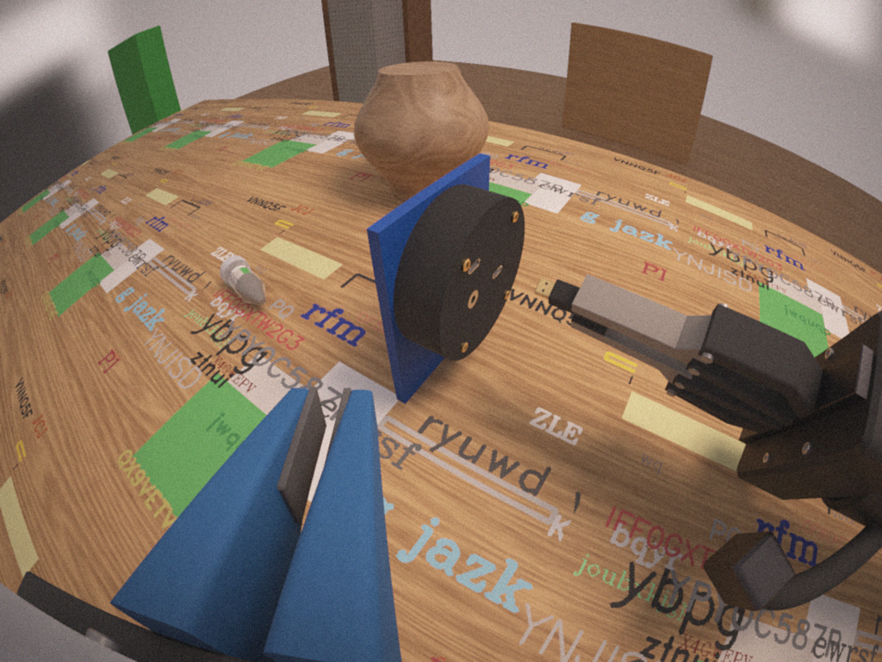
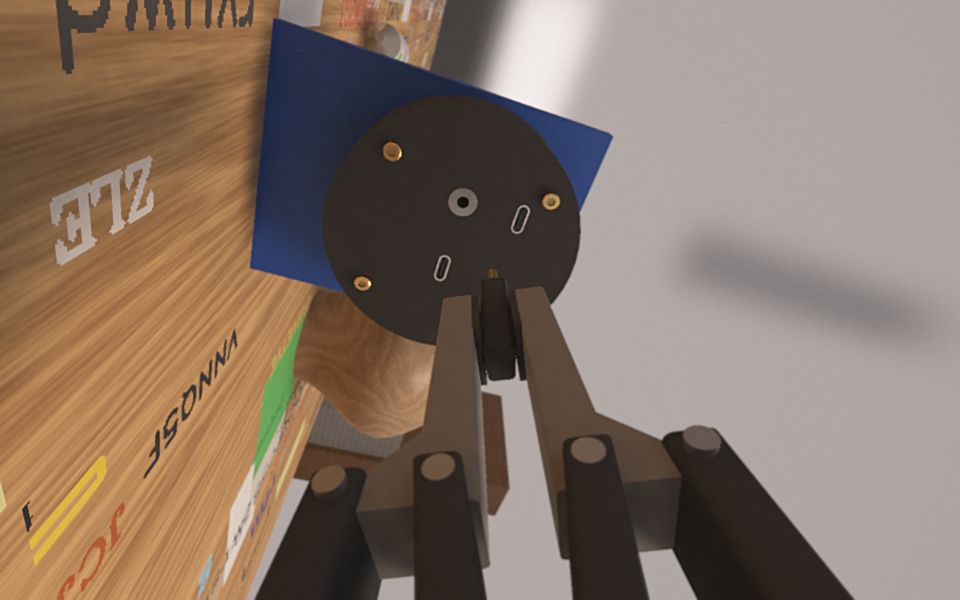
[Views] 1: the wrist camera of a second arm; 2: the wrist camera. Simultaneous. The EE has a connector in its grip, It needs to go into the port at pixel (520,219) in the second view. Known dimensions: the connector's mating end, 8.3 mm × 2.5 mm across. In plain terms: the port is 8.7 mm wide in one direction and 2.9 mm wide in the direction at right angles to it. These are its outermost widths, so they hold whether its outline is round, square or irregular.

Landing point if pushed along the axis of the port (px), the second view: (489, 244)
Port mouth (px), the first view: (474, 266)
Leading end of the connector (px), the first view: (537, 285)
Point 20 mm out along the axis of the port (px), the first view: (516, 282)
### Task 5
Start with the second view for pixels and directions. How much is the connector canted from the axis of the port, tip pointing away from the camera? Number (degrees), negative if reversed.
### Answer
-1
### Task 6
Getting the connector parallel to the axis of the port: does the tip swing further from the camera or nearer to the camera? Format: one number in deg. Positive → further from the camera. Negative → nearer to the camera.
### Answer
1
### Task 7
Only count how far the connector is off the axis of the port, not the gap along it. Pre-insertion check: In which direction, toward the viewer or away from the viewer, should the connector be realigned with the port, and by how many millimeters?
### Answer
Toward the viewer, 6 mm
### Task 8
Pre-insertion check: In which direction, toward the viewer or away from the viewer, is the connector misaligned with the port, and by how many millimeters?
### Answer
Away from the viewer, 6 mm
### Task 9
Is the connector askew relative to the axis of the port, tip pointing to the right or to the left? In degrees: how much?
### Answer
Right, 1°
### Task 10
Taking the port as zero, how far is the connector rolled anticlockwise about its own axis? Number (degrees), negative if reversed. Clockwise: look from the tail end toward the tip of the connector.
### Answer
25
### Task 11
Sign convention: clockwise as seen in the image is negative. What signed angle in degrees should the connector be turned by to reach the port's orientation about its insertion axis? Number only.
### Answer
-25
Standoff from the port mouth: 26 mm
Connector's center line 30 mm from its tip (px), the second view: (498, 346)
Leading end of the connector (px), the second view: (493, 281)
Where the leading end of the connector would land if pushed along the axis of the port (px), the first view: (485, 265)
